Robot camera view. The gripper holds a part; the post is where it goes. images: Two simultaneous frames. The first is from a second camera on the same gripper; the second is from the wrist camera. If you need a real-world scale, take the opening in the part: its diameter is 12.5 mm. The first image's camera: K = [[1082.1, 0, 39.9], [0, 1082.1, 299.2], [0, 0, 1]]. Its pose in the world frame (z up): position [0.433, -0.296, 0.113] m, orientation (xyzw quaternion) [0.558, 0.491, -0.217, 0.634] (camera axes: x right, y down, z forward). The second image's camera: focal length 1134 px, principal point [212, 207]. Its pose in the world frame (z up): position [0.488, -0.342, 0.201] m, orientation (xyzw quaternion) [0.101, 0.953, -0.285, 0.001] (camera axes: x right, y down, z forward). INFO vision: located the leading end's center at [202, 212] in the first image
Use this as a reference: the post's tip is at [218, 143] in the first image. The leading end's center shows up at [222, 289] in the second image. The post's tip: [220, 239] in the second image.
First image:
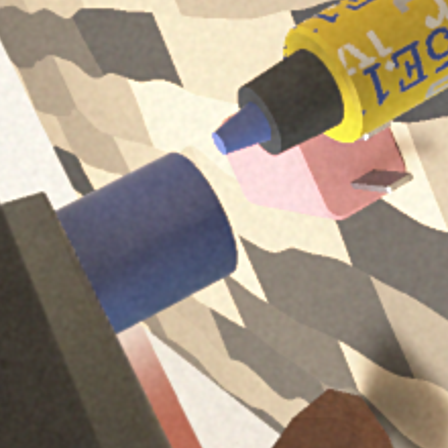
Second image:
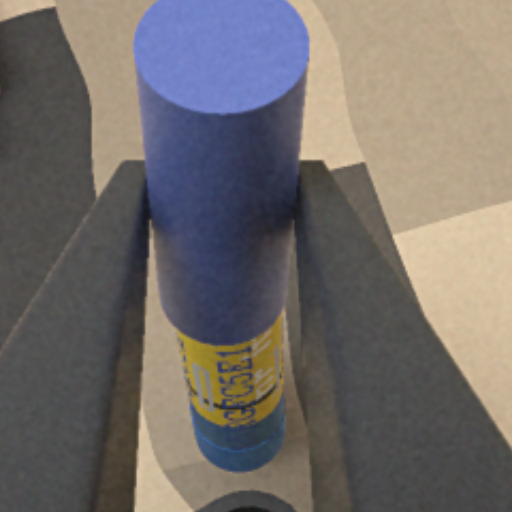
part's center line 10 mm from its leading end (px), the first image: [127, 250]
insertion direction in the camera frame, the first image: [0.86, -0.49, 0.10]
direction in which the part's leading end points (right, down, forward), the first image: [0.88, -0.46, 0.13]
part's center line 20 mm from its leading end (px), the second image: [222, 200]
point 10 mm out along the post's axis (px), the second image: [216, 199]
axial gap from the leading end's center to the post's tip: 9.4 mm
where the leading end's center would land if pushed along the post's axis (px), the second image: [226, 323]
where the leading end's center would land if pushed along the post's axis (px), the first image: [270, 173]
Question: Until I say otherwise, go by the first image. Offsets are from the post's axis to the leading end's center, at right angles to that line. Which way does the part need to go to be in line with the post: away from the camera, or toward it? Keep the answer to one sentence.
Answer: It needs to go away from the camera.
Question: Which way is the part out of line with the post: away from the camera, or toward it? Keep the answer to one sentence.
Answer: It is out of line toward the camera.
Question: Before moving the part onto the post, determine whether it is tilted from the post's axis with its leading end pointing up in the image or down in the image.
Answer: down
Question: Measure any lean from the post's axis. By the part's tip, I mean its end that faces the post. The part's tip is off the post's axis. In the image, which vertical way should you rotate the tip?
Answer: Up
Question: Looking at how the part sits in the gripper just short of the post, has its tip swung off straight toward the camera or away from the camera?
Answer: Its tip has swung 2° away from the camera.
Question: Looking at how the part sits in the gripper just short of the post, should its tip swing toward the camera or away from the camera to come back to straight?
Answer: Its tip should swing 2° toward the camera.
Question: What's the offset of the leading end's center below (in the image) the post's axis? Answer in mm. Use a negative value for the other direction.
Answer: +6.3
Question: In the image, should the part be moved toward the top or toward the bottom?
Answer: Top
